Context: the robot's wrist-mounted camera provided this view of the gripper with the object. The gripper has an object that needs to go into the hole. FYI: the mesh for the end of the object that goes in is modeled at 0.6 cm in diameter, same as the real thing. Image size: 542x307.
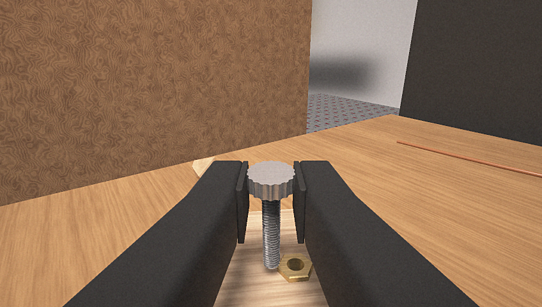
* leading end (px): [271, 262]
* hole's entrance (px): [295, 264]
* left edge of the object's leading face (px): [263, 262]
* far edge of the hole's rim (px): [295, 258]
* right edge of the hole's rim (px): [304, 264]
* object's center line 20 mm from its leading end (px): [271, 217]
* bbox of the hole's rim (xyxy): [286, 258, 304, 270]
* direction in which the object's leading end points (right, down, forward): [0.01, 0.90, 0.44]
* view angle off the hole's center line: 47°
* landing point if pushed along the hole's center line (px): [271, 268]
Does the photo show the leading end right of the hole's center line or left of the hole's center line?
left
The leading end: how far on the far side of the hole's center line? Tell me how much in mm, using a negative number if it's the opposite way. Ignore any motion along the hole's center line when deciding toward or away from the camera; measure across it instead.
-2.3
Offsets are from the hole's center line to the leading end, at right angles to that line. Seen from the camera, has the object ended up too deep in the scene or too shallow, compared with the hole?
Too shallow
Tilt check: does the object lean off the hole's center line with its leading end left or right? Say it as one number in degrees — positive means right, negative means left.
0
